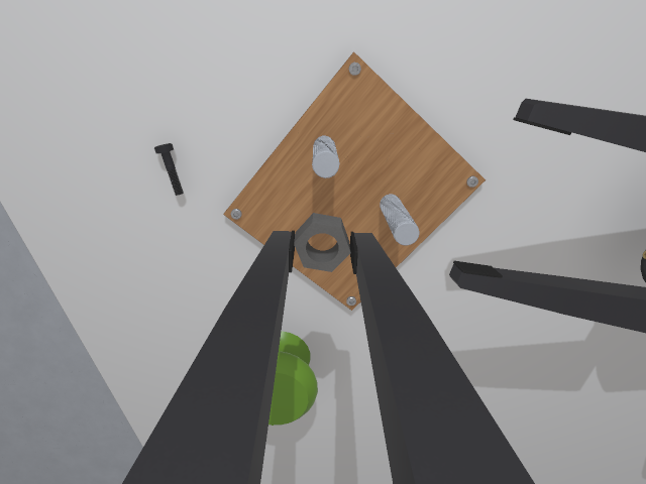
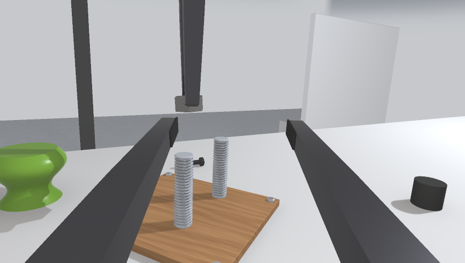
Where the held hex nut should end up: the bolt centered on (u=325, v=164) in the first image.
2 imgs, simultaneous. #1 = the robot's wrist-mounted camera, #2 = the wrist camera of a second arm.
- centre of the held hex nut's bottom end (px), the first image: (322, 236)
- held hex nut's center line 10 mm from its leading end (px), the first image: (322, 247)
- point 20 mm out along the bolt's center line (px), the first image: (326, 175)
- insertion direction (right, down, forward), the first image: [-0.01, -0.38, 0.92]
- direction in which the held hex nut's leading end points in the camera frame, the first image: [0.01, -0.44, 0.90]
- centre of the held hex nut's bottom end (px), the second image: (189, 110)
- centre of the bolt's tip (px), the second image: (221, 138)
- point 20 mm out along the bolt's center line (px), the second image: (222, 112)
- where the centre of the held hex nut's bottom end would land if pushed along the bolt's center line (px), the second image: (189, 138)
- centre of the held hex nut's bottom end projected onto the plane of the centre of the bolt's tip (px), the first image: (322, 219)

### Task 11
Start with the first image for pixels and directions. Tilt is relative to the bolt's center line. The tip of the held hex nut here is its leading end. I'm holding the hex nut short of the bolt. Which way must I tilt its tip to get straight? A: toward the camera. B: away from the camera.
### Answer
B

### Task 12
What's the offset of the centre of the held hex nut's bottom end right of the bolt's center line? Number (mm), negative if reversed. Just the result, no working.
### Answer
-3.0

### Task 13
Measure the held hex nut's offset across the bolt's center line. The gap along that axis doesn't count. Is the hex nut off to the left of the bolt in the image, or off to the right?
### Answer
It's off to the left.

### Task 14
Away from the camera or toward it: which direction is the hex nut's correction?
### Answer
Toward the camera.

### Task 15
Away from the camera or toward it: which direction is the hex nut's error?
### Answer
Away from the camera.

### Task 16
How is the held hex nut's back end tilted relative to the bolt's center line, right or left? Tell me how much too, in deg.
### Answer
2° left
